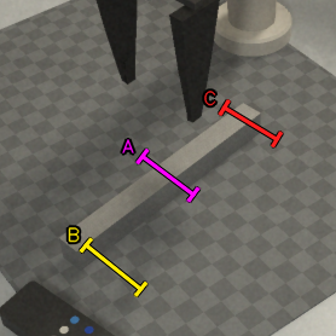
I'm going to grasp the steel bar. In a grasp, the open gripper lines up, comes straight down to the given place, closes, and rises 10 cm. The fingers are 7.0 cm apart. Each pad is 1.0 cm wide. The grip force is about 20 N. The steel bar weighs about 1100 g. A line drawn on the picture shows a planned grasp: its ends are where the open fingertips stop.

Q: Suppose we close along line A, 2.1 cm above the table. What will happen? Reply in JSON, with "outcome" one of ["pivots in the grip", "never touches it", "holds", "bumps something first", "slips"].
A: {"outcome": "holds"}
